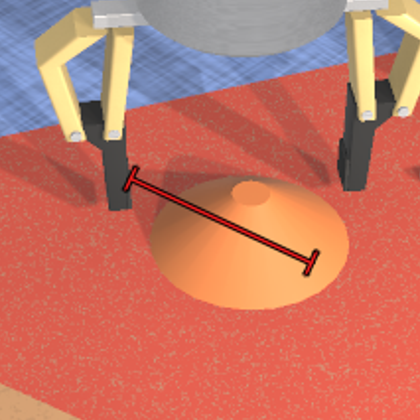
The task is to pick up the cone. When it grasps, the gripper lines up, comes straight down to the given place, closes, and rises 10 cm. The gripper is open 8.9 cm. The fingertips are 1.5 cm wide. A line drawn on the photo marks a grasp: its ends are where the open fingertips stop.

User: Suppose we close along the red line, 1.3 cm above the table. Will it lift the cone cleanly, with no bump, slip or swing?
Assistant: No
